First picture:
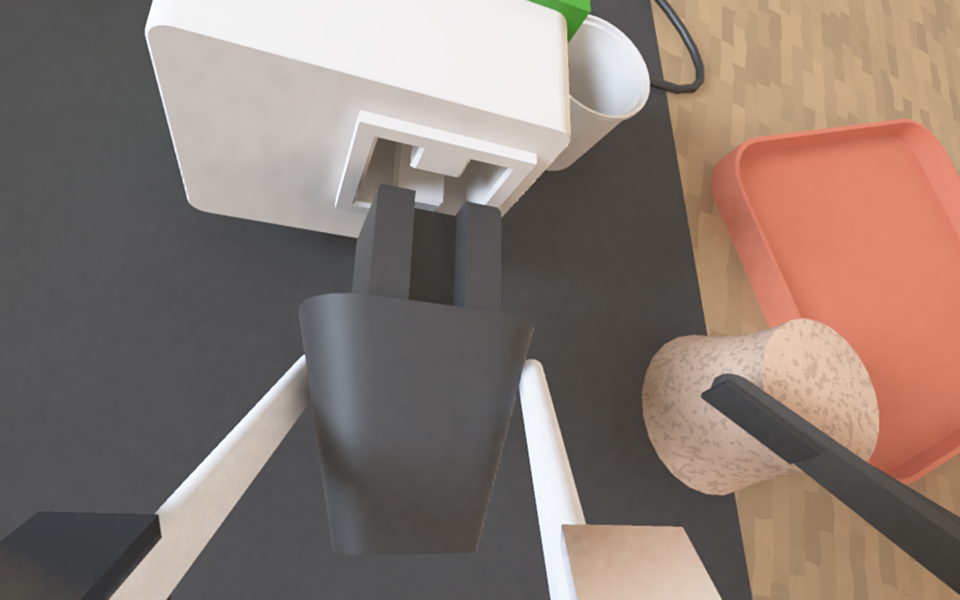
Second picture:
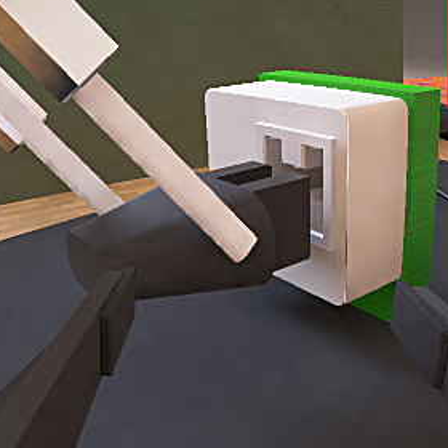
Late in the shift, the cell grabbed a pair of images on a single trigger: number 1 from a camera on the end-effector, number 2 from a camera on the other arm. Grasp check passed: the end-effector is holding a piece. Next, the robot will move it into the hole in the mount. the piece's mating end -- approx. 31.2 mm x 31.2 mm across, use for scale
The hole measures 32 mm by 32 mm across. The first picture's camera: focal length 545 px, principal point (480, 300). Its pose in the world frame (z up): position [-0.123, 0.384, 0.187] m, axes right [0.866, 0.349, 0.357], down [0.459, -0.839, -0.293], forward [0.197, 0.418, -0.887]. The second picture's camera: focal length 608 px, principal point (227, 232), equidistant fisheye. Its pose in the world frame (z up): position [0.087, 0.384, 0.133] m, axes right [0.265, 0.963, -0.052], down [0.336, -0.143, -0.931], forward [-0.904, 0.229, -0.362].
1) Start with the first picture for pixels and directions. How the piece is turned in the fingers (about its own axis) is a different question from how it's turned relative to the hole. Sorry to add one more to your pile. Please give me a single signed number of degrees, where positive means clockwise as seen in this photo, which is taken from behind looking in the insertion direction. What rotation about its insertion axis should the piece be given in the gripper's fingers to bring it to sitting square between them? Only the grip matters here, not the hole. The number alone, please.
-21

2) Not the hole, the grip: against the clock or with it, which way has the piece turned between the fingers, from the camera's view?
with

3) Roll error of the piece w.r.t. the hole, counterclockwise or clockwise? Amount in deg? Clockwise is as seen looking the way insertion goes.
0°

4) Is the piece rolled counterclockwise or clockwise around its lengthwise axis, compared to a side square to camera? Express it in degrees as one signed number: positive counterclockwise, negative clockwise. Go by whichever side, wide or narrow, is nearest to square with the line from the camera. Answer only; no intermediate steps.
-14

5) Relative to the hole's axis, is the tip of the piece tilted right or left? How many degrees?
0°

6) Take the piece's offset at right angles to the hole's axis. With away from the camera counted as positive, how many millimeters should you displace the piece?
-7.5 mm

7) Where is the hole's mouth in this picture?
(427, 188)

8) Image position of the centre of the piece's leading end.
(425, 221)

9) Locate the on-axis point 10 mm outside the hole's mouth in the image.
(425, 222)

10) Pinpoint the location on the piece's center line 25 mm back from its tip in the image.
(420, 309)

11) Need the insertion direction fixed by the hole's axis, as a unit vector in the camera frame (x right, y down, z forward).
[0.02, -0.95, 0.32]

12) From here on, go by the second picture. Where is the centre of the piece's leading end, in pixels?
(283, 207)

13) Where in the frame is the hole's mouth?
(291, 184)

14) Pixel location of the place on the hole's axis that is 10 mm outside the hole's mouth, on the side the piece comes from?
(271, 190)

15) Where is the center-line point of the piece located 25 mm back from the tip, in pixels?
(230, 223)

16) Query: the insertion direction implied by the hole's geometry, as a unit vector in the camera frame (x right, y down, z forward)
[0.81, -0.25, 0.53]

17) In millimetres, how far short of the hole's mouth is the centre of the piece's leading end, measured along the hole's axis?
5.9 mm

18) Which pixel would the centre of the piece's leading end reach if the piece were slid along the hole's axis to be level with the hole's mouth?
(295, 203)

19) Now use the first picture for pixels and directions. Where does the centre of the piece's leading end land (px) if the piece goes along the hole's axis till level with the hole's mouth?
(426, 202)

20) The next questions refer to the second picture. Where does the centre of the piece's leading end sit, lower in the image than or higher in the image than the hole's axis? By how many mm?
7.4 mm lower

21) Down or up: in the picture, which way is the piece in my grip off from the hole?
down
